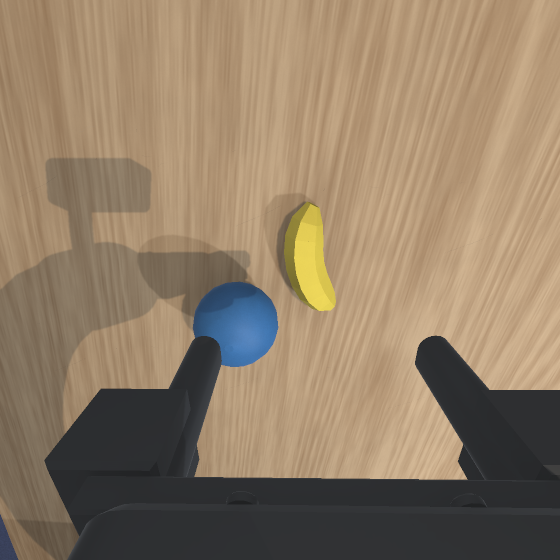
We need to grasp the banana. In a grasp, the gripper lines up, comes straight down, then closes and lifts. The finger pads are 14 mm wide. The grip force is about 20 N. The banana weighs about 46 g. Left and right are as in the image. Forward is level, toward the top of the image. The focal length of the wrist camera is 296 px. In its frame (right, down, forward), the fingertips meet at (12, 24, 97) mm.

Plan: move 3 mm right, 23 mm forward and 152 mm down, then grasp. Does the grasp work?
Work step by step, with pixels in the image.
Open fingertips: (263, 206) and (345, 205)
Their height above the table: 14 mm
Way in: clear.
The fingers overlap it by 5 mm from their tips.
They meet a corner or a slope.
That's too steep for friction to hold.
Answer: No.
